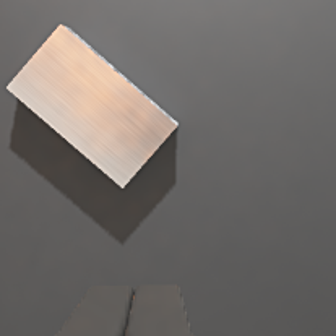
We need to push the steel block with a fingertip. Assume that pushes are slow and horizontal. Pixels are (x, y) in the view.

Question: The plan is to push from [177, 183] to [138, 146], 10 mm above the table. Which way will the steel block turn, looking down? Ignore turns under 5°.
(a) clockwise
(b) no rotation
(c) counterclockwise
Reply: b
